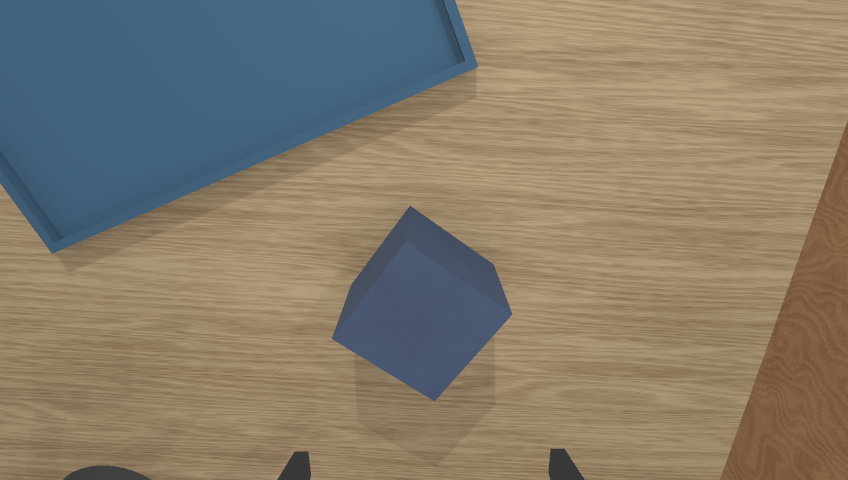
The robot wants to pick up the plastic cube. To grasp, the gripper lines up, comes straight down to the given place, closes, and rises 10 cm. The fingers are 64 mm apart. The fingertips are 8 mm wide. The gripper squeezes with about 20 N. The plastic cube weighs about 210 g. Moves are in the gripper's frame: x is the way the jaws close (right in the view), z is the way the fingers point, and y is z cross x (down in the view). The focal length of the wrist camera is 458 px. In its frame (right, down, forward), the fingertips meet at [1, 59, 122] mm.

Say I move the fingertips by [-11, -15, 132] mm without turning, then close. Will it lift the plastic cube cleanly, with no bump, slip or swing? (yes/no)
no

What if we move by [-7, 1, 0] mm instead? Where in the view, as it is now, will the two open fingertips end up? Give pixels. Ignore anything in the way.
[283, 465] and [522, 462]

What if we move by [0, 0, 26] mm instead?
[328, 400] and [528, 398]

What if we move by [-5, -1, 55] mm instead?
[330, 345] and [498, 343]

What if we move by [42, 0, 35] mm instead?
[457, 379] and [645, 377]

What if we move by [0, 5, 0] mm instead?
[311, 477] and [548, 475]

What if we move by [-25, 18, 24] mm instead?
[255, 448] and [449, 446]

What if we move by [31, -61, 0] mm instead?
[420, 248] and [708, 244]
